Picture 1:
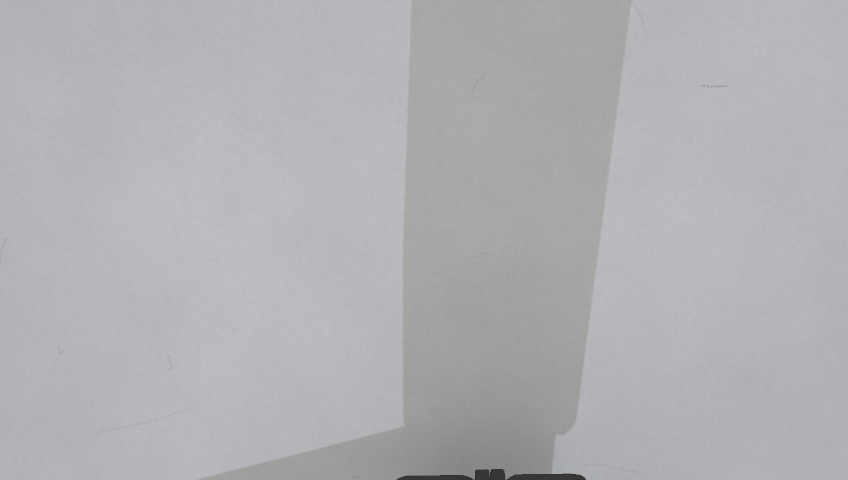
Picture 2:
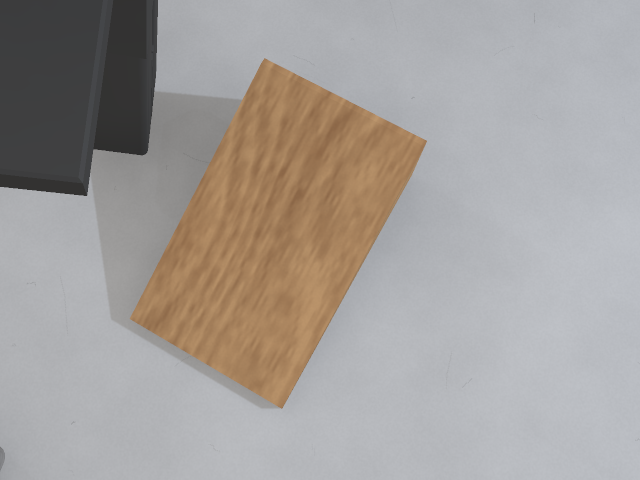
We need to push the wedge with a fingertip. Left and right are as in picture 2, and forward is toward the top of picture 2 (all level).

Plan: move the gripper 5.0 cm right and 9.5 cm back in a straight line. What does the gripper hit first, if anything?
The wedge
